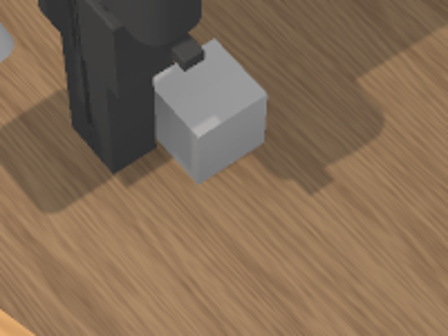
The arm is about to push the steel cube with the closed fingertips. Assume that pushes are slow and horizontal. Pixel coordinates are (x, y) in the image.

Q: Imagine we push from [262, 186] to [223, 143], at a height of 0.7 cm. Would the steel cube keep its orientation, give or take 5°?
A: Yes
